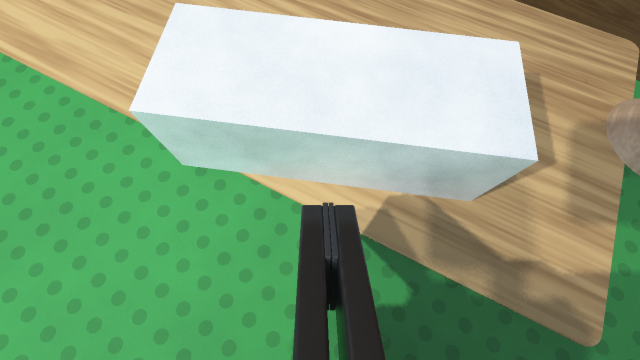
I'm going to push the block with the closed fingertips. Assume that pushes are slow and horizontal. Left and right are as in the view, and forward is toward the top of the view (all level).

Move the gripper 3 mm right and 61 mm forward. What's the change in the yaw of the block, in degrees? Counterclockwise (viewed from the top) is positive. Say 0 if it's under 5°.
0
